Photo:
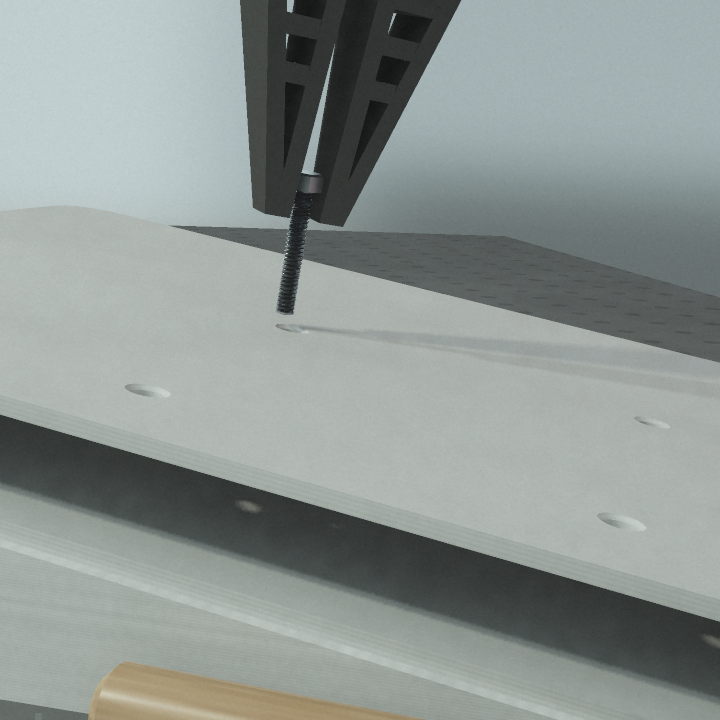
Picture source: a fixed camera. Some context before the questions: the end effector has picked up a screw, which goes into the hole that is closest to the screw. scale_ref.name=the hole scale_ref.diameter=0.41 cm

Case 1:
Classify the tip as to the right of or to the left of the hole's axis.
left
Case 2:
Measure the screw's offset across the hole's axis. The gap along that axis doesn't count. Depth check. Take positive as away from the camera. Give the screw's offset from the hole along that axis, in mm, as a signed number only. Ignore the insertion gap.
+1.4
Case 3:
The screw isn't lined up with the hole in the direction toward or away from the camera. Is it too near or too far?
Too far
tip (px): (284, 312)
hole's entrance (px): (292, 328)
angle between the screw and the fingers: 3°
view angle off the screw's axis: 78°
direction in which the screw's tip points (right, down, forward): [-0.17, 0.96, 0.23]
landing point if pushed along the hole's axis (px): (282, 324)
